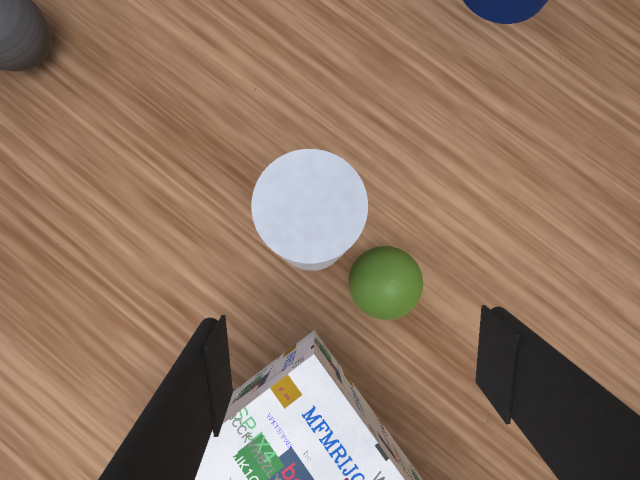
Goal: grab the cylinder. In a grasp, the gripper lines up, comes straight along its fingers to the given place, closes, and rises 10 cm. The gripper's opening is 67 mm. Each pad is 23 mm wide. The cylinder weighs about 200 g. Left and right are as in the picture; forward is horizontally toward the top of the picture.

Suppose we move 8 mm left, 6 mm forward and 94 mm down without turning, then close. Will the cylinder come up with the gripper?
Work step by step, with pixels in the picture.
Open fingertips: (256, 307) and (382, 302)
Their height above the table: 67 mm
Way in: clear.
Between the pads: nothing. They close 10 mm to the side of it.
Answer: No.
